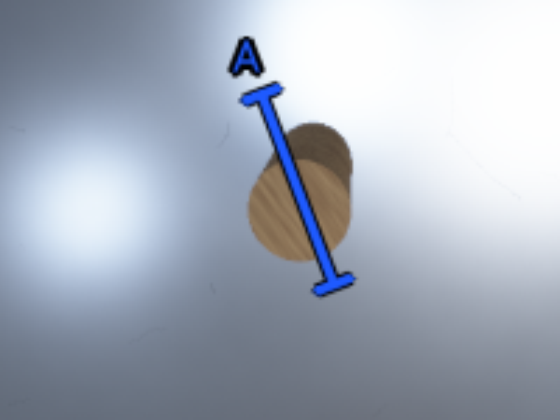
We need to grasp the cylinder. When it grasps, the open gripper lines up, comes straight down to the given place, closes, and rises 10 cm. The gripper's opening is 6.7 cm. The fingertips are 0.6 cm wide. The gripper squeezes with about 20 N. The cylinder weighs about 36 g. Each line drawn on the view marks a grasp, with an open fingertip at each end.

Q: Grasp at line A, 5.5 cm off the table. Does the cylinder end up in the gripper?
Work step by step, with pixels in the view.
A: Open fingertips: (261, 94) and (333, 284)
Way in: clear.
The fingers overlap it by 2.6 cm from their tips.
Width at the pads: 3.0 cm
Once gripped, the pads press on it head-on.
Weight: about 36 g
Center of mass: (307, 183), 0.2 cm horizontally from the middle of where it's gripped
The pads can hold that.
Answer: Yes
